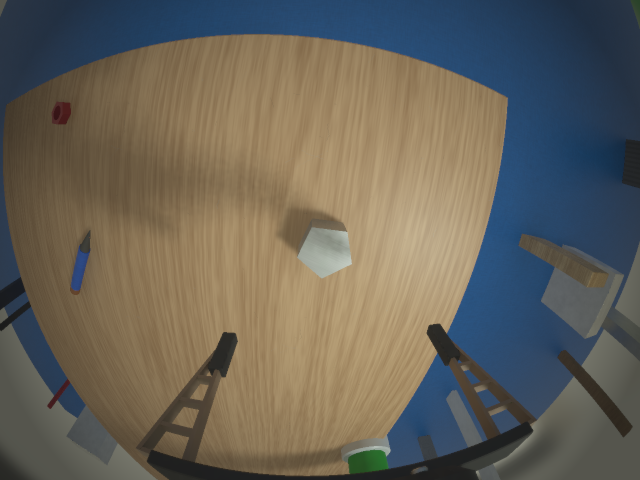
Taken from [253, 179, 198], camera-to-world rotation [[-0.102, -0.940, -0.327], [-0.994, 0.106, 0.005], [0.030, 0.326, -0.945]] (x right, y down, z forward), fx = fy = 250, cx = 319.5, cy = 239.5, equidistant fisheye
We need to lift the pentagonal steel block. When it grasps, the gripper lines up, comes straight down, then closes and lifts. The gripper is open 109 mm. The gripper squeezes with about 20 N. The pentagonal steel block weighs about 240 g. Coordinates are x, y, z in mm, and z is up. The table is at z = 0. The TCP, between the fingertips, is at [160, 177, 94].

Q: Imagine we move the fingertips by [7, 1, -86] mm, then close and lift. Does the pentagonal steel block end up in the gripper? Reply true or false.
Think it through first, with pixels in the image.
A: Open fingertips: [260, 263] and [387, 259]
Their height above the table: 8 mm
Way in: clear.
The fingers overlap it by 19 mm from their tips.
They meet a corner or a slope.
That's too steep for friction to hold.
Answer: false
